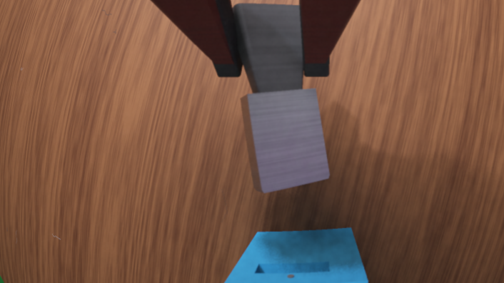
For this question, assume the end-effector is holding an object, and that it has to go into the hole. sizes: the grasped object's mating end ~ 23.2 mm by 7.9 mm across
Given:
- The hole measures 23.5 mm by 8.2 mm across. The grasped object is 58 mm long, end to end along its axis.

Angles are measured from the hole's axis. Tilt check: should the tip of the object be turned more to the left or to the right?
left

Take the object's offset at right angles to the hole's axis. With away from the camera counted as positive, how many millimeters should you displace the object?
-2.6 mm

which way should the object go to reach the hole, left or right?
left

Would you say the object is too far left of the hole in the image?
No

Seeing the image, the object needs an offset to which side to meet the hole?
The left
